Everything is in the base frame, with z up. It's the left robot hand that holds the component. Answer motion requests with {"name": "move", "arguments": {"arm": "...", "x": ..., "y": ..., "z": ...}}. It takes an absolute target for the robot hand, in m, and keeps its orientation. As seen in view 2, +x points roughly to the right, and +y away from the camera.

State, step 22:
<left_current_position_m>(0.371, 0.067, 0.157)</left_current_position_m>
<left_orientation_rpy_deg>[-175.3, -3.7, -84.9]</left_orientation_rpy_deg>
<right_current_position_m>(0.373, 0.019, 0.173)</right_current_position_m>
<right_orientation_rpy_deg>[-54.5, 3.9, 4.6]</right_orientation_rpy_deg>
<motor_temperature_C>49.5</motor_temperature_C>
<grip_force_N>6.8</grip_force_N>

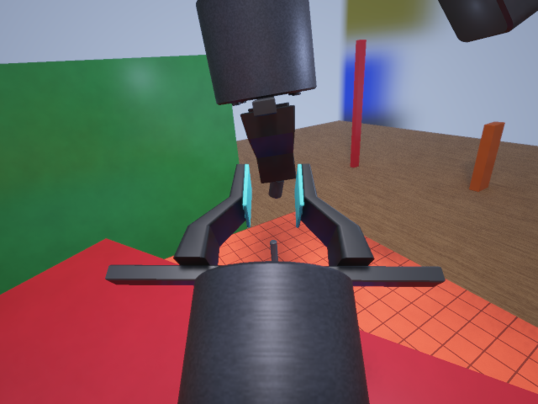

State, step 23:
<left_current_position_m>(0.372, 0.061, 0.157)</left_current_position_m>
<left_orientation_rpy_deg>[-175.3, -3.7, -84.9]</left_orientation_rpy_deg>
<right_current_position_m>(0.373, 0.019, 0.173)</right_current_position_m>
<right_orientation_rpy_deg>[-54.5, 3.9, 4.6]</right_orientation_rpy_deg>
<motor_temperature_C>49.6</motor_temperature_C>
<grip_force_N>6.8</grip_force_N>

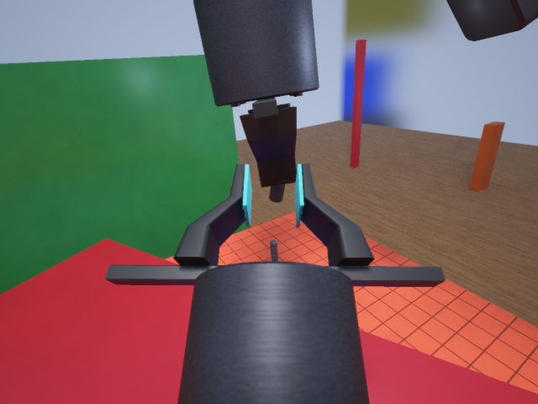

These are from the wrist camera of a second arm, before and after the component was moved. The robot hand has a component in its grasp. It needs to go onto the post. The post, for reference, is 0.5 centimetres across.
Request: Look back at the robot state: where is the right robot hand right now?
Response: (0.373, 0.019, 0.173)

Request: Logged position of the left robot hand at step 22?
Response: (0.371, 0.067, 0.157)

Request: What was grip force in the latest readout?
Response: 6.8 N
